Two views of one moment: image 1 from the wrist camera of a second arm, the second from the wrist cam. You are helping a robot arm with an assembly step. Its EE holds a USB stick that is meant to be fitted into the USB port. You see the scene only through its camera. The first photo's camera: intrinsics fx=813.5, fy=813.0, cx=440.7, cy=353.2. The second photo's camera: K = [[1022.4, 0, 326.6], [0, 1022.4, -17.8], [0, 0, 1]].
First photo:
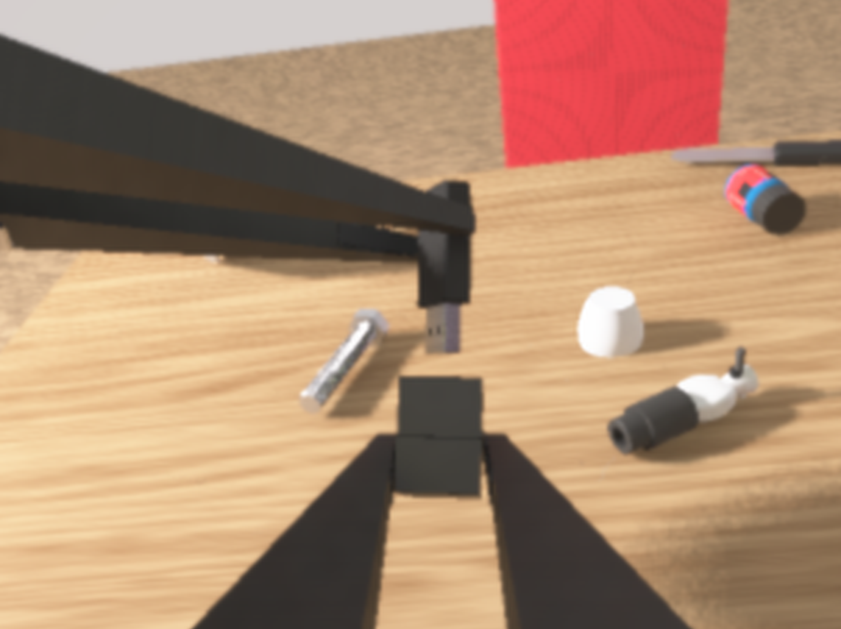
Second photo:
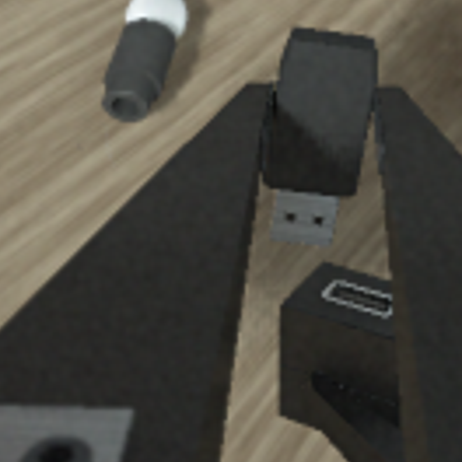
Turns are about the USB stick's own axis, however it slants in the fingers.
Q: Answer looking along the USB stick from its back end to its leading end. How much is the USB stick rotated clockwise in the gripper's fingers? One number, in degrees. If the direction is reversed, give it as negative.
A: -2

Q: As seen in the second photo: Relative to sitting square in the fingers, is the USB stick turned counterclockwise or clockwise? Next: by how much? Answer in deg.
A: 2 degrees counterclockwise
